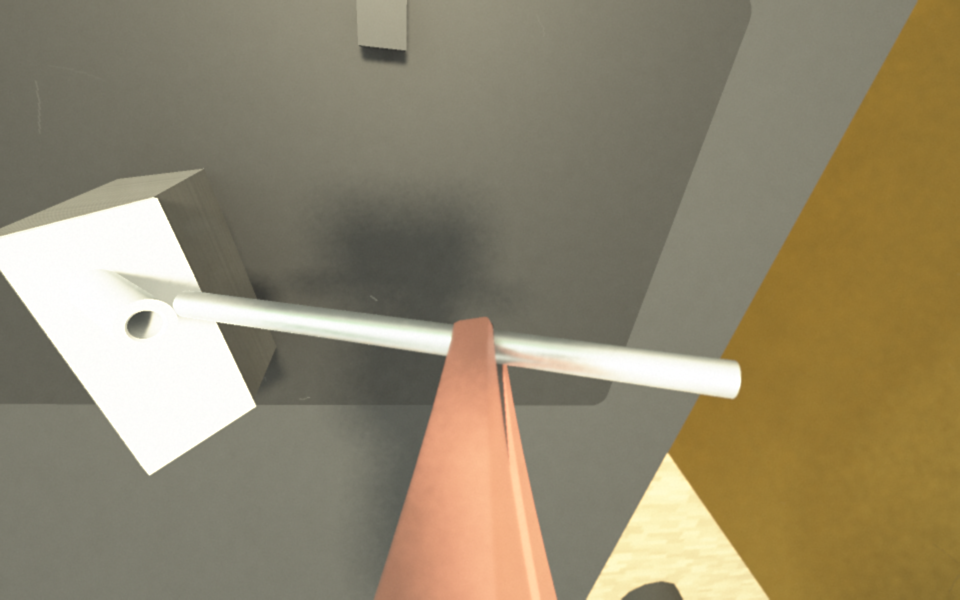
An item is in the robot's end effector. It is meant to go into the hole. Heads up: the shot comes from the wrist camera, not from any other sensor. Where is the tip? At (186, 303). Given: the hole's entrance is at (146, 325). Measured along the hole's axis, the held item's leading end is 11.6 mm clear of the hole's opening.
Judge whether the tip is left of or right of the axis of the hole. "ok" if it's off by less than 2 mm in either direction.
Right
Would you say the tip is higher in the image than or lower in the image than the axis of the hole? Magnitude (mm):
6.7 mm higher
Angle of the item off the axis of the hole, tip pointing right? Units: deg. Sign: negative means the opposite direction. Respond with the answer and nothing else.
-20
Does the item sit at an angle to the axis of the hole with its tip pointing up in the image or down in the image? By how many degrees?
0°
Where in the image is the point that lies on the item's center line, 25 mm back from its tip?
(277, 316)
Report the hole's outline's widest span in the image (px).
37
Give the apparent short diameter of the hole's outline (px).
28
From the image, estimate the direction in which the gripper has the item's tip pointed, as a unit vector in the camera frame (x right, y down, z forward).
[-0.96, -0.10, 0.26]
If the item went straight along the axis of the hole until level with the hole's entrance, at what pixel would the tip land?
(166, 292)
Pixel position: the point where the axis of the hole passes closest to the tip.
(165, 339)
